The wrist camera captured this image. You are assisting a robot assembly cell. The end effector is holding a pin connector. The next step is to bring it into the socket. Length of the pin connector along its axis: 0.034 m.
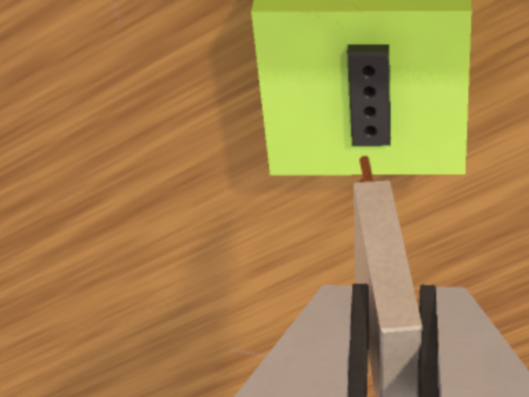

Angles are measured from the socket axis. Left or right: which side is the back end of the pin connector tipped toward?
Right
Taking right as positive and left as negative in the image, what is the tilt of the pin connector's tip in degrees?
-8°
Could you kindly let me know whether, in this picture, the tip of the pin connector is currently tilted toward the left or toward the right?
The tip is tilted toward the left.
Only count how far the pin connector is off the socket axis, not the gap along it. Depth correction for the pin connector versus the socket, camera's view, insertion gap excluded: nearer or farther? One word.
farther
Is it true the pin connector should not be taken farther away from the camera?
No
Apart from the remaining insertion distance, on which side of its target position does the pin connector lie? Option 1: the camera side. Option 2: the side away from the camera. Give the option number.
1
